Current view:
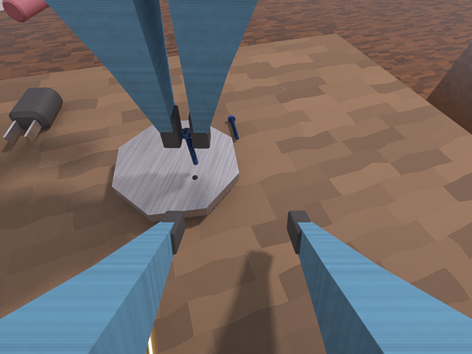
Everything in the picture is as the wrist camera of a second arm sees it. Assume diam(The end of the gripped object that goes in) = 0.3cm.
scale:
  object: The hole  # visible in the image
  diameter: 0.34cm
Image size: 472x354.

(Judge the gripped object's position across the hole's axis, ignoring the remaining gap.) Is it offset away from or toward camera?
Away
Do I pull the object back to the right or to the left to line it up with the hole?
left
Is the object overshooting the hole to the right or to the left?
right
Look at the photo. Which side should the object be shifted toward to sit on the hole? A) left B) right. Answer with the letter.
A
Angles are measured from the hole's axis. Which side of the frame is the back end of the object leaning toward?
Left
